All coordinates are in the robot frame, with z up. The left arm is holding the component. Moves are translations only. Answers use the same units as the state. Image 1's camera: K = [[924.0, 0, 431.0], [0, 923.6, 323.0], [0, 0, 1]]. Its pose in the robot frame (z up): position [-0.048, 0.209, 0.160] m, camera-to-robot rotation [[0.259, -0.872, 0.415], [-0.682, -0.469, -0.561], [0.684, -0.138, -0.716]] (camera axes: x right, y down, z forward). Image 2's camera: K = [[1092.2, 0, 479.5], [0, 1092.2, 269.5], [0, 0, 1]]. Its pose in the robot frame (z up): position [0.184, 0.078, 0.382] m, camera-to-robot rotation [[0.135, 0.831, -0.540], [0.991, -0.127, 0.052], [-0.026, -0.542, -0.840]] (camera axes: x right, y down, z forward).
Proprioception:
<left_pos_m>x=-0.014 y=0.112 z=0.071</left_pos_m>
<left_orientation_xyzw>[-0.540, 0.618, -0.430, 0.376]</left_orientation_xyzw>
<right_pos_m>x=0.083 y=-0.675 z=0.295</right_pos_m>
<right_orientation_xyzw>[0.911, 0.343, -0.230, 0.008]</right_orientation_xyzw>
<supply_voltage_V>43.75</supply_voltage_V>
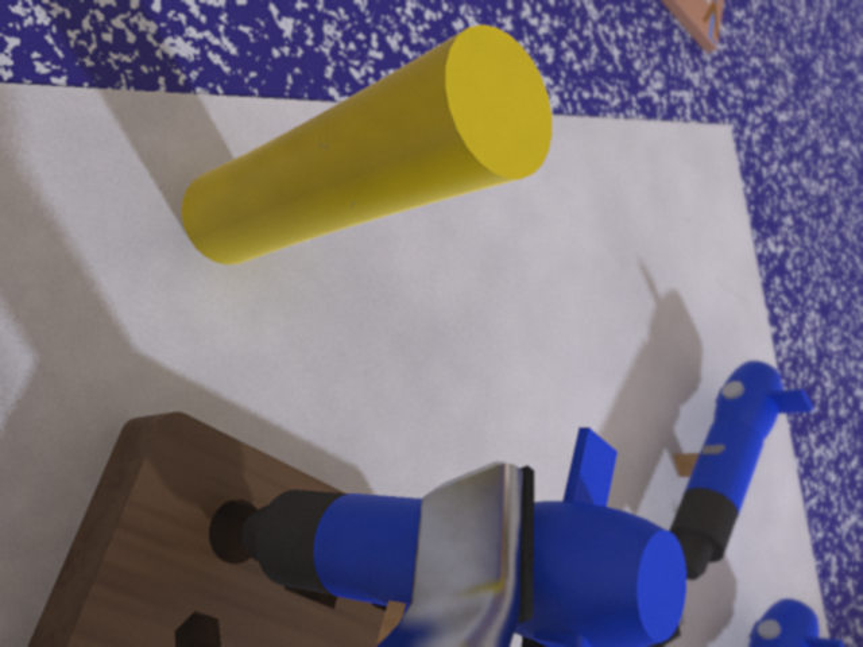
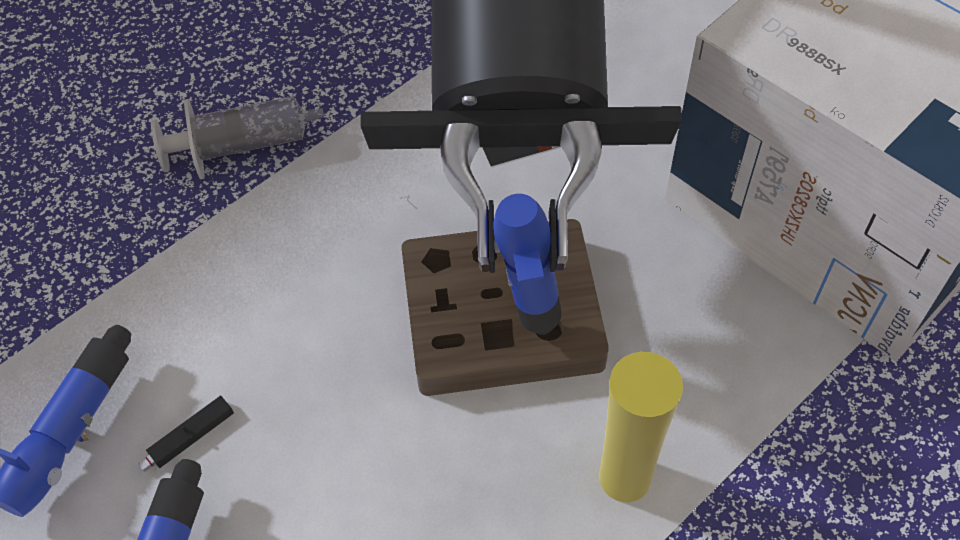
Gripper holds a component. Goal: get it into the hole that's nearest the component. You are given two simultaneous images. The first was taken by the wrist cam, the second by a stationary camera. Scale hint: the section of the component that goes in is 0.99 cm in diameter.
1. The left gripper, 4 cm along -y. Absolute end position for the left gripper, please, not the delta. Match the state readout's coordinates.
x=-0.014 y=0.072 z=0.071

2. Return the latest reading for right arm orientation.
[0.911, 0.343, -0.230, 0.008]

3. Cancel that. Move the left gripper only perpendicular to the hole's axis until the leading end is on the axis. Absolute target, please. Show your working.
Now at x=-0.014 y=0.112 z=0.071
Move by x=-0.001 y=0.002 z=0.000
x: -0.014 - 0.001 = -0.015
y: 0.112 + 0.002 = 0.114
z: 0.071 + 0.000 = 0.071
Final answer: x=-0.015 y=0.114 z=0.071
